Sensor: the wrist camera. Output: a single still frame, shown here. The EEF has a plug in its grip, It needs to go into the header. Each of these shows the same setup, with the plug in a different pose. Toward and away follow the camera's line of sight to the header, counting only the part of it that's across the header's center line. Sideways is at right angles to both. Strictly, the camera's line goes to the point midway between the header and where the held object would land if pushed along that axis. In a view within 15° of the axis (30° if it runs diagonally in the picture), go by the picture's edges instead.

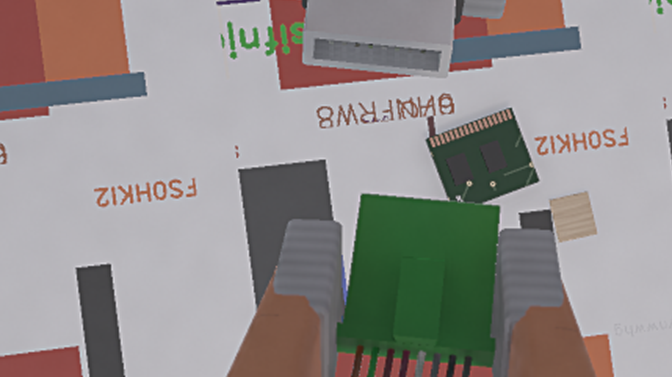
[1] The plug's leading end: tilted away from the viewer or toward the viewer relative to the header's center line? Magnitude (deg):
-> 2.3° toward
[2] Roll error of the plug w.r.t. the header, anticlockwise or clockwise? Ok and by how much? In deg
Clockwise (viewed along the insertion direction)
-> 3.9° anticlockwise
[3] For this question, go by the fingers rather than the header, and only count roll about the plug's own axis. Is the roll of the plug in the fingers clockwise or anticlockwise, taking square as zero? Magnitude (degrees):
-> 0.1° anticlockwise
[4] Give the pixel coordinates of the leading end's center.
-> (430, 206)
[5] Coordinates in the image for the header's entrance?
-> (376, 55)
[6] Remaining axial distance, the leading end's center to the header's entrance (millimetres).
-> 28.1 mm

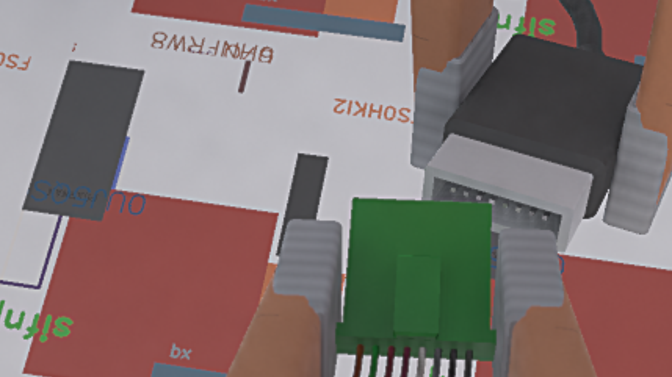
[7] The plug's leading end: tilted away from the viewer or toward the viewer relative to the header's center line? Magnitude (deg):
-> 12.1° toward
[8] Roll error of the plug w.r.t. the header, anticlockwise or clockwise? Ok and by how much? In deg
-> 0.0°
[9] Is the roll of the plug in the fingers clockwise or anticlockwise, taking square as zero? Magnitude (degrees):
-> 0.0°
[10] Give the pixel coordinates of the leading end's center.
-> (421, 208)
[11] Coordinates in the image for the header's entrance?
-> (495, 209)
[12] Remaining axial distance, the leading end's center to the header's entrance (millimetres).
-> 9.2 mm

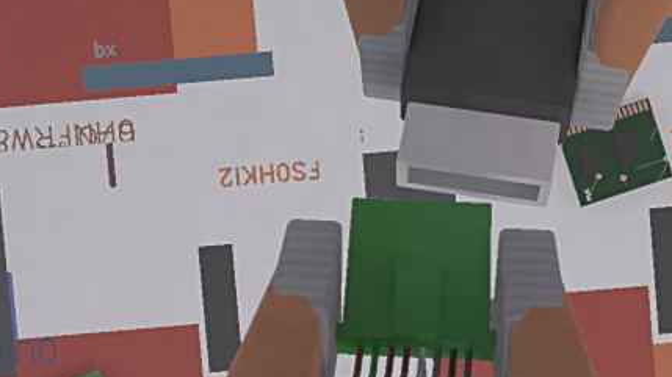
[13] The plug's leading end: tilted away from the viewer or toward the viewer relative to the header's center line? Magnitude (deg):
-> 7.7° away
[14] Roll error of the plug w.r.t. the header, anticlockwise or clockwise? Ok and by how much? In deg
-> 0.0°
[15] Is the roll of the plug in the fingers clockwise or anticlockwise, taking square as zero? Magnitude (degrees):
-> 0.0°
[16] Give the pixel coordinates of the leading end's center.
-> (421, 208)
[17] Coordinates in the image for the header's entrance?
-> (472, 183)
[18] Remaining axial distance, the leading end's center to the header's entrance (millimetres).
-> 8.4 mm

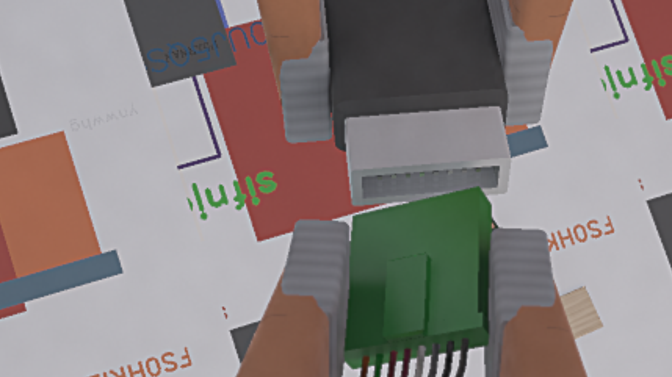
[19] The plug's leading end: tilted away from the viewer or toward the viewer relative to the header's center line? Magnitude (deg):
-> 3.0° toward
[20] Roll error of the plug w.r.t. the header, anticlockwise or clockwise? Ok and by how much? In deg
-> 25.5° anticlockwise
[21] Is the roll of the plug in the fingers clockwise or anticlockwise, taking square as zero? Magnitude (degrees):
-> 25.5° anticlockwise
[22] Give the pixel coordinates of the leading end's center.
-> (421, 208)
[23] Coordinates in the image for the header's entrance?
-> (430, 182)
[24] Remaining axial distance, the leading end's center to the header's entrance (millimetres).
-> 4.6 mm

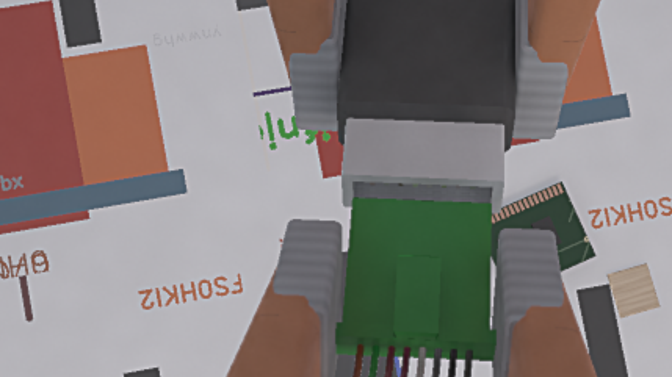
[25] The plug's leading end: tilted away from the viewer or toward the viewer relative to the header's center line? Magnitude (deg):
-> 0.0°
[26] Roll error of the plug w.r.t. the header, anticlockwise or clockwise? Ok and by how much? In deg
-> 0.0°
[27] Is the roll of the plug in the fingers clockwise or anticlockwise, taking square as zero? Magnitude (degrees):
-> 0.0°
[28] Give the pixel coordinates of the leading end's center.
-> (421, 208)
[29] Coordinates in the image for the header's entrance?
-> (422, 194)
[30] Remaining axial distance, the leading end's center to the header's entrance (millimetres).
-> 2.4 mm

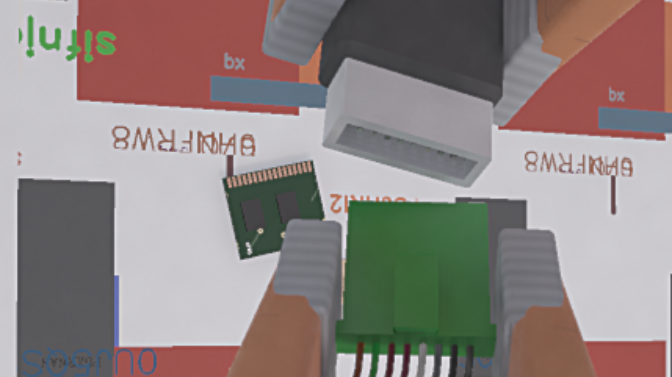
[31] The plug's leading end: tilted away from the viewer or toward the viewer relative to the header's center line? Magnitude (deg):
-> 3.4° away
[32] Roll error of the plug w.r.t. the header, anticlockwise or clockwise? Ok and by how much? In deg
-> 22.2° anticlockwise
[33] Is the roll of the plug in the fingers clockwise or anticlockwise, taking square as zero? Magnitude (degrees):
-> 0.0°
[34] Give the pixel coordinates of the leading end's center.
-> (417, 210)
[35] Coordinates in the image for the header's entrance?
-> (407, 152)
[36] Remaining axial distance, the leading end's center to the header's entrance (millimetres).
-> 5.4 mm
